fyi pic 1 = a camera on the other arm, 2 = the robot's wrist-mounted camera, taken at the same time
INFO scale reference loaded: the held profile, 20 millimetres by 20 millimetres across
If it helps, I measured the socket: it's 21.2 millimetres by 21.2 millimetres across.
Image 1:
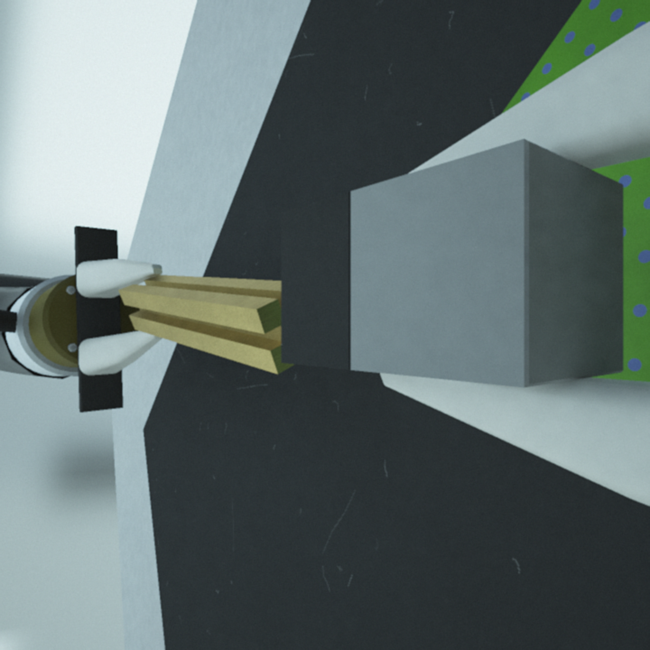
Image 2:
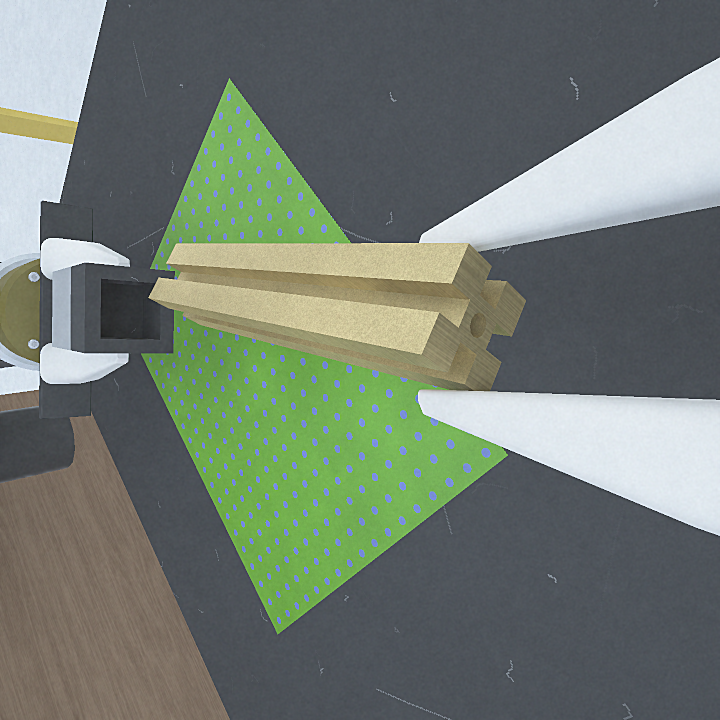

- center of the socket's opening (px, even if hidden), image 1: x=338, y=290
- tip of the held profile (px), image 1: x=295, y=327
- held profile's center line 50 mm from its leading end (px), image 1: x=215, y=313
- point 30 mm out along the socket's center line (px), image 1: x=266, y=296
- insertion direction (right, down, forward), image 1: [0.64, 0.00, -0.77]
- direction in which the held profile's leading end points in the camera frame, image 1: [0.63, 0.10, -0.77]
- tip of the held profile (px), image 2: x=188, y=285
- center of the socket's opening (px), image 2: x=131, y=310
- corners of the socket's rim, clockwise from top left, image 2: x=101, y=278, x=161, y=283, x=160, y=339, x=100, y=338
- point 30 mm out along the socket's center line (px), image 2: x=161, y=309
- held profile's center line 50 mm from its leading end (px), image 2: x=264, y=295
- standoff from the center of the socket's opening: 29.4 mm
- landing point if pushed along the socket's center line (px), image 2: x=157, y=288
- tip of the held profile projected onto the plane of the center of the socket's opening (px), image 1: x=367, y=328

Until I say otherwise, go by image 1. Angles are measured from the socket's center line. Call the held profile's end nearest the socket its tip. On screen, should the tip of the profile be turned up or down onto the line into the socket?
up

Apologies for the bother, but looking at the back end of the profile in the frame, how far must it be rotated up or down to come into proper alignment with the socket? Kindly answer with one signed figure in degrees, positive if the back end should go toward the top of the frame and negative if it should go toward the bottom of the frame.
-6°

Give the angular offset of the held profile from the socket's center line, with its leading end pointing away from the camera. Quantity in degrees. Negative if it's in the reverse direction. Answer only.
-1

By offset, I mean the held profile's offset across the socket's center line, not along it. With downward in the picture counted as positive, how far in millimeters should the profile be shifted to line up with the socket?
-9.0 mm

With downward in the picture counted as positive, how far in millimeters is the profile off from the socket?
+9.0 mm

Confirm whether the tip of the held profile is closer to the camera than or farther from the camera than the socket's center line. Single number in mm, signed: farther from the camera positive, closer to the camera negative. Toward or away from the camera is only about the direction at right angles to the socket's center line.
9.0

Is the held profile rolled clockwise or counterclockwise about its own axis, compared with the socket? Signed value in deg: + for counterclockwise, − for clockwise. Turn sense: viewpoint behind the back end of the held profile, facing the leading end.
-24

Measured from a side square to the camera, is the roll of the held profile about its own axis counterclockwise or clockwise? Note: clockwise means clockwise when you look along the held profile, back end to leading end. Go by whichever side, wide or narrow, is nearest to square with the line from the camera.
clockwise

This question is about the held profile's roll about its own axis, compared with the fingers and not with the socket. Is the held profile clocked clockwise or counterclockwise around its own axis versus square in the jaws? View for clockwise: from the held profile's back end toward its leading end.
clockwise

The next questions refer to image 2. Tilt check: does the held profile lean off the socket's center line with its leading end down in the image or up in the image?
up

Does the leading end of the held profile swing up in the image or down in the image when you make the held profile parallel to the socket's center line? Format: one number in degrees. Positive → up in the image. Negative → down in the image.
-6

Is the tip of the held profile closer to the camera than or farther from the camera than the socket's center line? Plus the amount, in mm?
farther, 10.4 mm

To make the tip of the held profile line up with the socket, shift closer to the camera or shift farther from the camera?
closer
